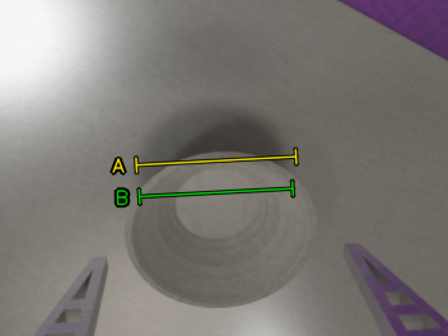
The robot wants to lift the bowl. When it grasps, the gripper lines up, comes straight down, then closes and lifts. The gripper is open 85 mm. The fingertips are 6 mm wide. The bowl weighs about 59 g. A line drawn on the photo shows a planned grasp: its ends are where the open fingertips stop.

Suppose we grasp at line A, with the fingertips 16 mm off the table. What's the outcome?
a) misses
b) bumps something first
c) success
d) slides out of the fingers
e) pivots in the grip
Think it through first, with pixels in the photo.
Open fingertips: (136, 165) and (296, 156)
Way in: clear.
The fingers overlap it by 16 mm from their tips.
They meet a corner or a slope.
That's too steep for friction to hold.
Answer: d
